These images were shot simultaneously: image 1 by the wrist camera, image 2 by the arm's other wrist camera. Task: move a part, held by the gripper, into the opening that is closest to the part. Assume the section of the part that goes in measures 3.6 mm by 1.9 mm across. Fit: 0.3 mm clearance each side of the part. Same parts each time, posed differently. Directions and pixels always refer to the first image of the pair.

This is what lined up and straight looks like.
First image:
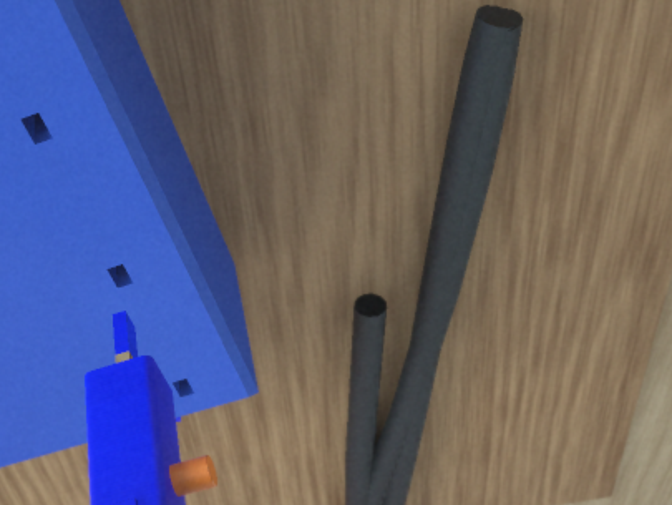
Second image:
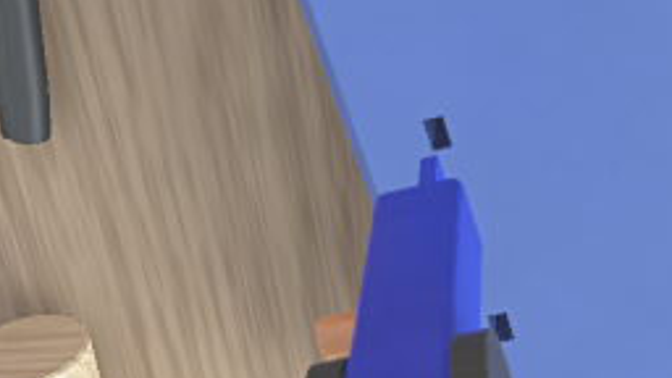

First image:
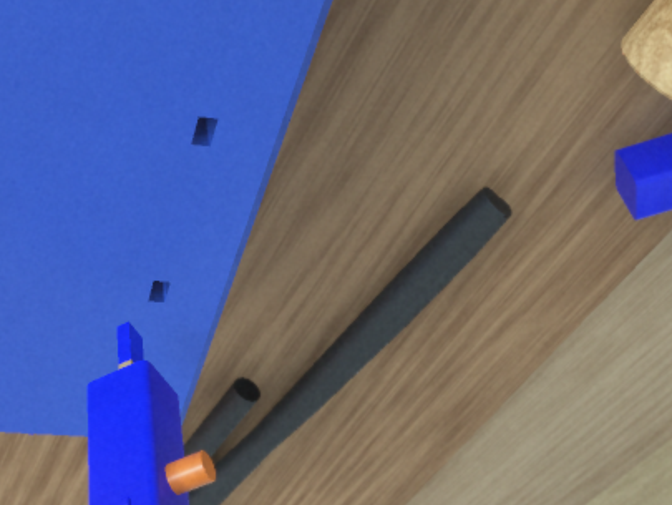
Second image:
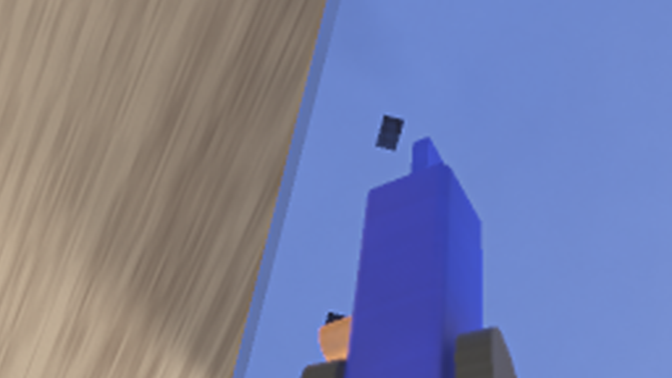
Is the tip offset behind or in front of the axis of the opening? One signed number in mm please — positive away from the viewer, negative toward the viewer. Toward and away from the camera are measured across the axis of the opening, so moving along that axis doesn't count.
1
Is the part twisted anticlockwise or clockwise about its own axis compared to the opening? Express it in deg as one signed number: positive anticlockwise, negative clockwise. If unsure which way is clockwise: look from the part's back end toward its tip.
40
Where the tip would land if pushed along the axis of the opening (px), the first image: (126, 300)
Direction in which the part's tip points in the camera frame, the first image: [-0.05, -0.70, 0.71]

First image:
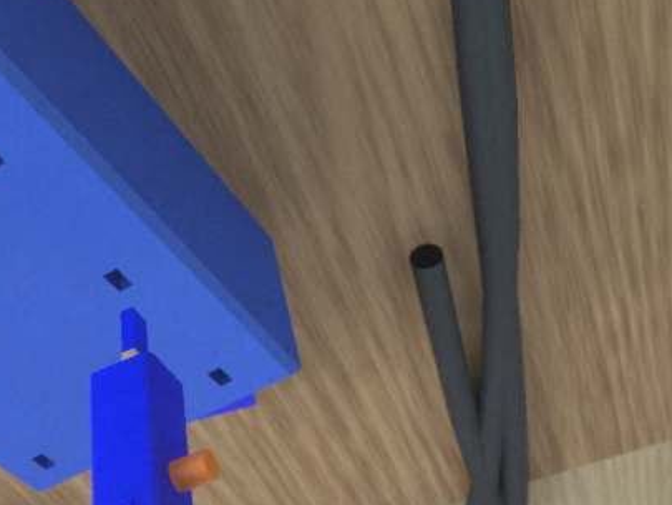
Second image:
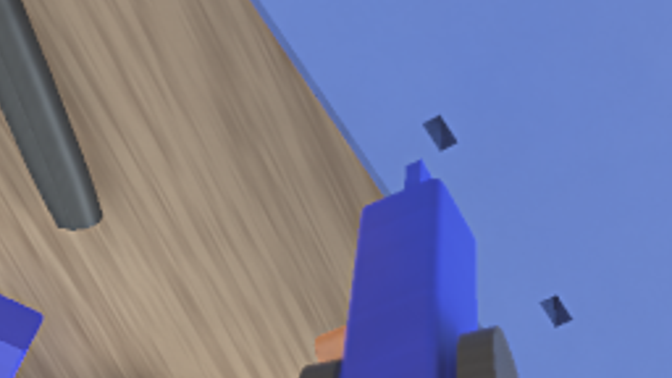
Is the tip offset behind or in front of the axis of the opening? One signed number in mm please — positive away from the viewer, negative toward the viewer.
-1
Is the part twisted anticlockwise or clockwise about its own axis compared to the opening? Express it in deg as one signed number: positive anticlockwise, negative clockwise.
-4
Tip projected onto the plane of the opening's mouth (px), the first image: (129, 274)
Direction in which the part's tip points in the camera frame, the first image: [-0.04, -0.76, 0.65]

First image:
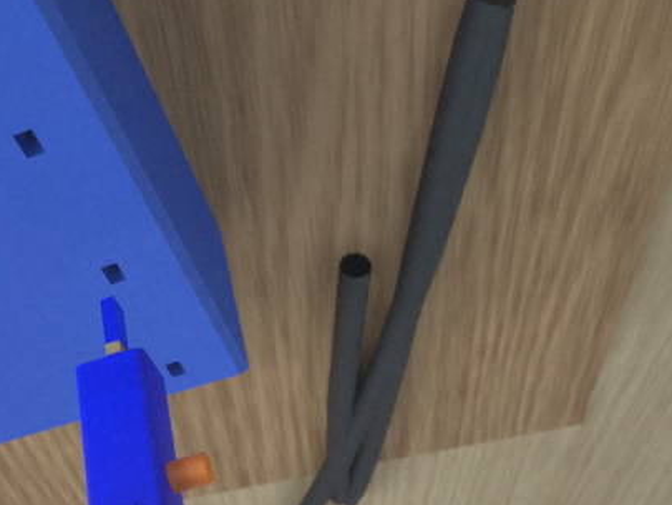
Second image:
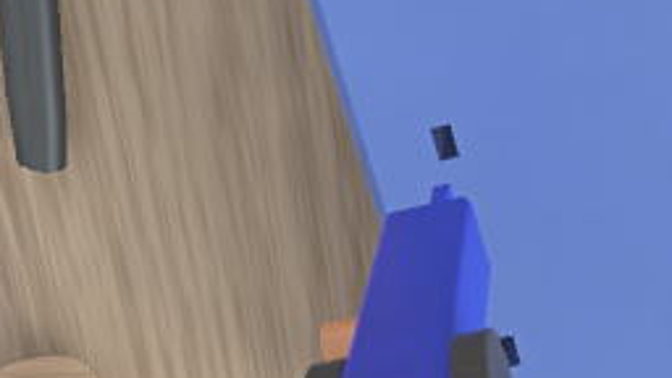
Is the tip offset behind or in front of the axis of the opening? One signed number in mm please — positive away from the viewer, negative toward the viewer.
-3
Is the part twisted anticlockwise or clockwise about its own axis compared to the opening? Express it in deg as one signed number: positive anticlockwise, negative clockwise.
0
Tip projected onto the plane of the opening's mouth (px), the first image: (106, 258)
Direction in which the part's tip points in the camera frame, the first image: [-0.12, -0.80, 0.58]
